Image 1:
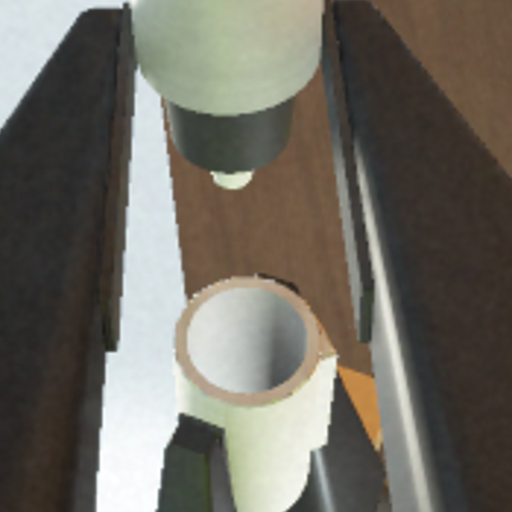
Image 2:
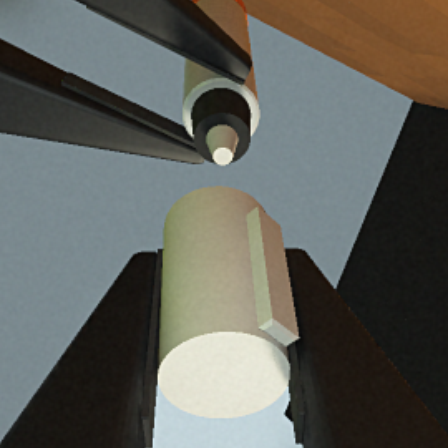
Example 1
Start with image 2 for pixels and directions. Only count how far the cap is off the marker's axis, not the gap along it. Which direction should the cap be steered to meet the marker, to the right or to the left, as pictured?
It should be steered to the right.
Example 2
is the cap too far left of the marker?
yes
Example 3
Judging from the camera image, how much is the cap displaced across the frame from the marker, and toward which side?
2 mm toward the left
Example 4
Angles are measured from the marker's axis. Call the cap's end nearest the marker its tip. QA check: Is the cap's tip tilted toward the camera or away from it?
The tip is tilted 1.9° toward the camera.
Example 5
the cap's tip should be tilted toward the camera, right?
no
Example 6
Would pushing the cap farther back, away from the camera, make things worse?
No
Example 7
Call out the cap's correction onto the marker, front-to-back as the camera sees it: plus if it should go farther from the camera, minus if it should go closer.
+2 mm
